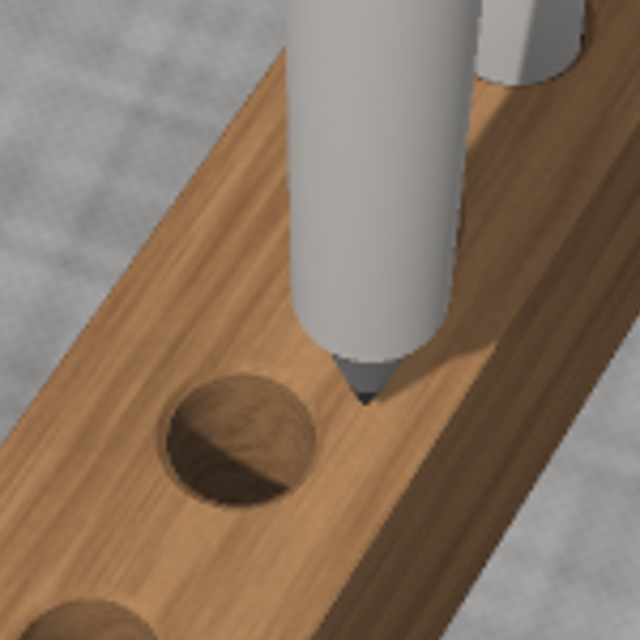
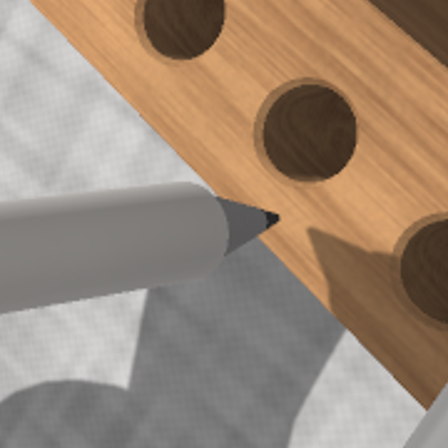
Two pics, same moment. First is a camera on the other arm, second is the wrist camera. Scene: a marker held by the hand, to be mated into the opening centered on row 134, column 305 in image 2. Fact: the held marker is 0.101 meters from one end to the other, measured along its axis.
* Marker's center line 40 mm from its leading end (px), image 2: (42, 251)
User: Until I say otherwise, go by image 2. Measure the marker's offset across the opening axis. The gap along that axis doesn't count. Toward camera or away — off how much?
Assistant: 2.6 mm away from the camera.
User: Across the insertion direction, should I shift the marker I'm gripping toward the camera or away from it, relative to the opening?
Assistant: I should shift it toward the camera.
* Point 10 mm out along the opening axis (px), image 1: (232, 367)
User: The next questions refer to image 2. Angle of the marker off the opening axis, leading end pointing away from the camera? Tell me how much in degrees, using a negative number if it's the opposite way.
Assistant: -4
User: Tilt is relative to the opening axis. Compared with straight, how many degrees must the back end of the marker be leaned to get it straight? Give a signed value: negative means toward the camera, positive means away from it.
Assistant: -4°
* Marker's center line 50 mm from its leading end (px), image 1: (383, 8)
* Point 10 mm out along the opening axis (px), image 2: (261, 137)
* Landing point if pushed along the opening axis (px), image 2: (293, 215)
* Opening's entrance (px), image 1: (240, 433)
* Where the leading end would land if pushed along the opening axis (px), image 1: (366, 424)
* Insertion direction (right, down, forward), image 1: [0.03, 0.38, 0.92]
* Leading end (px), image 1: (365, 398)
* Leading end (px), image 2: (275, 218)
